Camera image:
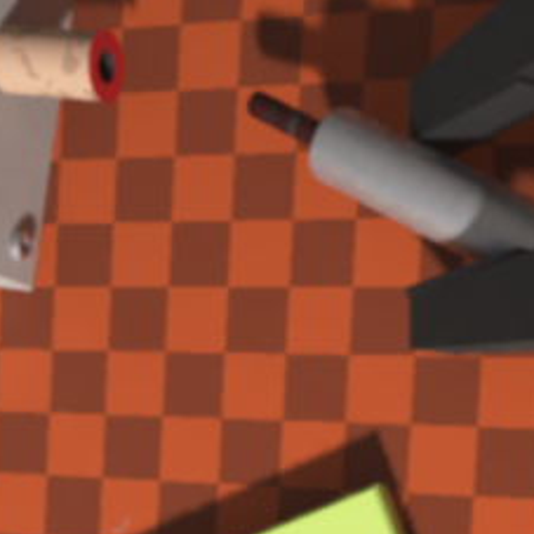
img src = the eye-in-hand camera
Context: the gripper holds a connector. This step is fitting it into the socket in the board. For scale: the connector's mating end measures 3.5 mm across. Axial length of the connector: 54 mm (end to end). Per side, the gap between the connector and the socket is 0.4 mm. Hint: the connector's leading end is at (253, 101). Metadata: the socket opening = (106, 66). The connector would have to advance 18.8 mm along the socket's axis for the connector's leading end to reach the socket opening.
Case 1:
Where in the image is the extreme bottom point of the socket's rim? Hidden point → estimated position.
(106, 84)

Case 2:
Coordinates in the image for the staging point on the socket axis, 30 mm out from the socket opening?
(318, 83)

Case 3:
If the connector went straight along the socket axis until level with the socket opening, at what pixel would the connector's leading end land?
(127, 91)

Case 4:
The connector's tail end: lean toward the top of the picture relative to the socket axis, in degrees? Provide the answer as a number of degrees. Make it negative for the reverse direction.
-17

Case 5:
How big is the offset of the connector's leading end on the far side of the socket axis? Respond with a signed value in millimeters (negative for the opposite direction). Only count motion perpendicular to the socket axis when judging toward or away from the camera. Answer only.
5.4

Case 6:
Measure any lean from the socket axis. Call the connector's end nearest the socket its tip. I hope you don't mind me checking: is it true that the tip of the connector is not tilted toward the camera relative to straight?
Yes

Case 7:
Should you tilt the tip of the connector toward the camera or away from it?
toward

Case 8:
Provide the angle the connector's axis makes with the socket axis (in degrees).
22
